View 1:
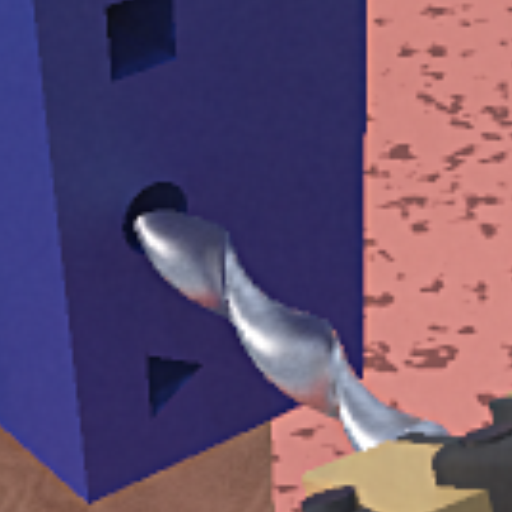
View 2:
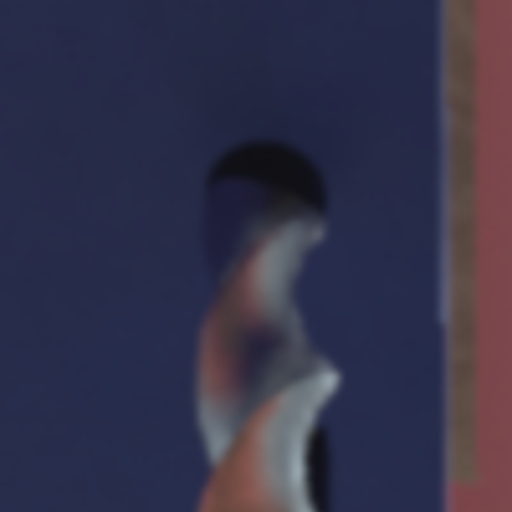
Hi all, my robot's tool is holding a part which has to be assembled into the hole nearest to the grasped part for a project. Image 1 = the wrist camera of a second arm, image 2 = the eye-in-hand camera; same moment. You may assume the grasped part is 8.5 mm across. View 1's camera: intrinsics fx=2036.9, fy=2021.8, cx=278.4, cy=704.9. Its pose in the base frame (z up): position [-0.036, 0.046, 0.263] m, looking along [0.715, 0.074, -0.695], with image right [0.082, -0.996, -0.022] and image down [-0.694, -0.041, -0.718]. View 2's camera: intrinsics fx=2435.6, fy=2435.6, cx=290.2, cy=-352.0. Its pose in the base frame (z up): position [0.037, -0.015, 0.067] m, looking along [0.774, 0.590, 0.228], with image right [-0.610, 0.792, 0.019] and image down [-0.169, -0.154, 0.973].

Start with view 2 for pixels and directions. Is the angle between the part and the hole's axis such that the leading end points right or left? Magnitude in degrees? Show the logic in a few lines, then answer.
Leading end at (263, 210)
30 mm back along its center line: (268, 431)
If it were straight, that would be at (220, 446)
The difference has a component of 44.0 px right
At about 17.41 px/mm, that's 44.0 / 17.41 = 2.5 mm
Its tail end leans asin(2.5 / 30) = 5° that way, so its leading end points left
Final answer: left, 5°
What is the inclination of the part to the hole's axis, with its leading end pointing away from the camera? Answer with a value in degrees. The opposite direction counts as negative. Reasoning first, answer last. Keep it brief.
Leading end at (263, 210)
30 mm back along its center line: (268, 431)
If it were straight, that would be at (220, 446)
The difference has a component of 22.8 px towards the camera
At about 15.56 px/mm, that's 22.8 / 15.56 = 1.5 mm
Its tail end leans asin(1.5 / 30) = 3° that way, so its leading end points away from the camera
Final answer: +3
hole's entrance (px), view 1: (155, 218)
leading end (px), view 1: (165, 226)
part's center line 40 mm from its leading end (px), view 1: (363, 411)
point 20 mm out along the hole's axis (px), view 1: (261, 294)
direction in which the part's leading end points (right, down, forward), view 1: [-0.53, -0.61, 0.60]
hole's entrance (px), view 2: (265, 197)
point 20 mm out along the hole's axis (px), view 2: (239, 341)
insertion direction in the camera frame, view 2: [0.07, -0.23, 0.97]
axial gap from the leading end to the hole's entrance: 2.1 mm
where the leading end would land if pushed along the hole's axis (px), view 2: (265, 197)
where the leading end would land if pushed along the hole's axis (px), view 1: (155, 218)
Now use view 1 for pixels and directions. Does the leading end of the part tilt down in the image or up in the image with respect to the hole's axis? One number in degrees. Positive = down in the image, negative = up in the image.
-5
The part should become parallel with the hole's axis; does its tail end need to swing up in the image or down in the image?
up
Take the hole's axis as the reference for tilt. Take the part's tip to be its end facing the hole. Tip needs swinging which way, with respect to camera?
Toward the camera.
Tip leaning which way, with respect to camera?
Away from the camera.
